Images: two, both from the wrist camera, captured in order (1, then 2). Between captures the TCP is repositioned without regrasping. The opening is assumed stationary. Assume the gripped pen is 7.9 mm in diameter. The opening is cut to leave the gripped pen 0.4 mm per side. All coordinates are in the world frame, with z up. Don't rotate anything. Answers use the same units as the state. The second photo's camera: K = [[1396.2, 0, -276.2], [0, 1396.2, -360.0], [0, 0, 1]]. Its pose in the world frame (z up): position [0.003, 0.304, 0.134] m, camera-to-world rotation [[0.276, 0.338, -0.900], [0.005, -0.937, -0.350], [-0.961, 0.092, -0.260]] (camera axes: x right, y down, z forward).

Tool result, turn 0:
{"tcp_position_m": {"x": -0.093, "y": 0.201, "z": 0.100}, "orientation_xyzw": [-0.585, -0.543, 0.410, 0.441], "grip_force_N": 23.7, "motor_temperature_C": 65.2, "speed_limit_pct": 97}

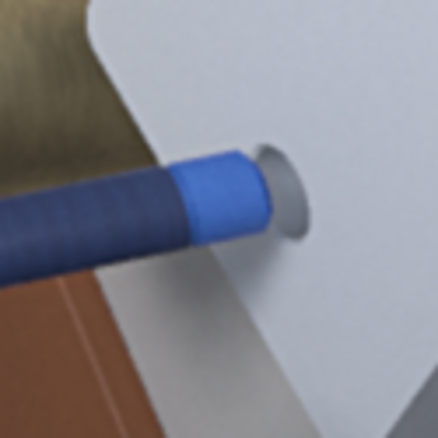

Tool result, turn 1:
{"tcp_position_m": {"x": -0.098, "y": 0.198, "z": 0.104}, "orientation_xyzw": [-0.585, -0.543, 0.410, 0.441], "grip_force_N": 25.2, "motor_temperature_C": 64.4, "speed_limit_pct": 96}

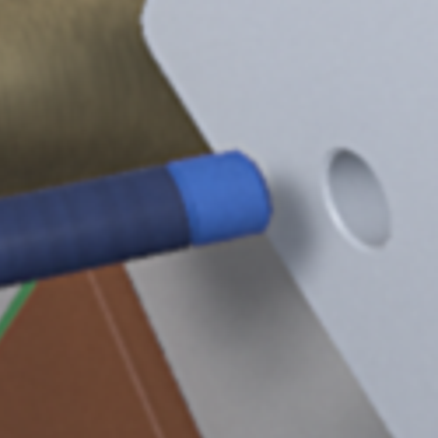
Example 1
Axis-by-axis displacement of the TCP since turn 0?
{"x": -0.005, "y": -0.003, "z": 0.004}
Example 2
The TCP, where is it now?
{"x": -0.098, "y": 0.198, "z": 0.104}
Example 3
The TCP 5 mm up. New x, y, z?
{"x": -0.098, "y": 0.198, "z": 0.109}
